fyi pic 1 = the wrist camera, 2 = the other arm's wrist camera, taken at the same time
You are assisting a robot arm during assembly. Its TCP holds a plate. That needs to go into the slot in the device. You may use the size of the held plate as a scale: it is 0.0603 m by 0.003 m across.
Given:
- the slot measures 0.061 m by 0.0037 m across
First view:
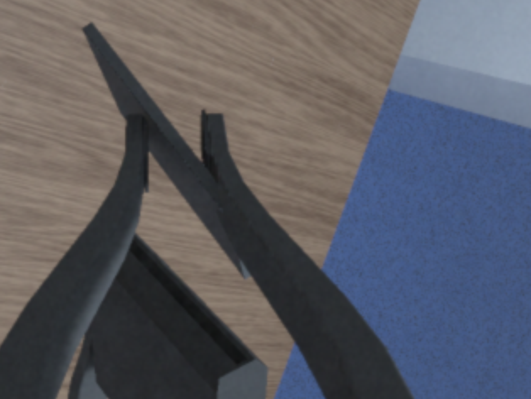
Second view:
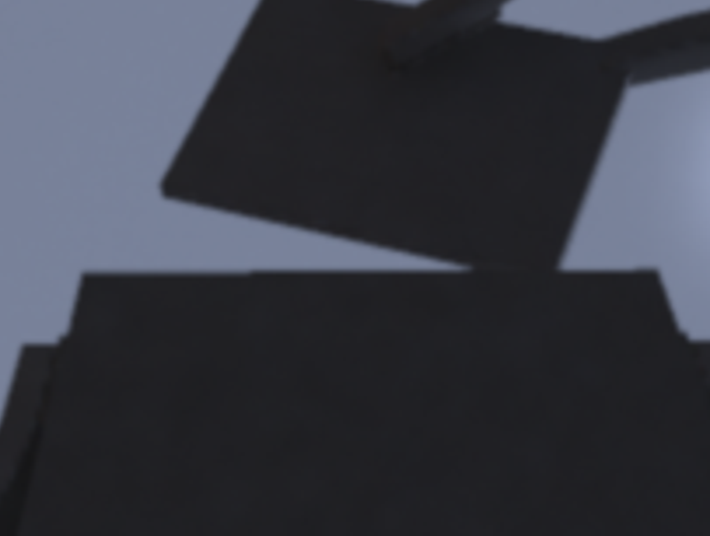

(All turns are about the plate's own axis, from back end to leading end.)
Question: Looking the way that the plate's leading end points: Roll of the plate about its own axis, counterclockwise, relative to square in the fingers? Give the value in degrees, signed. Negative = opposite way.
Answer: +32
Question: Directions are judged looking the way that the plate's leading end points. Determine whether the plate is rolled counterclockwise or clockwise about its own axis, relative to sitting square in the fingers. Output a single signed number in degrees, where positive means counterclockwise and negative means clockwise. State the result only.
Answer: +32
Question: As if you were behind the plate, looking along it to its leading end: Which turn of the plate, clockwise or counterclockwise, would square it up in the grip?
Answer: clockwise
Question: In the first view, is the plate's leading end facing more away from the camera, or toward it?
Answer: away
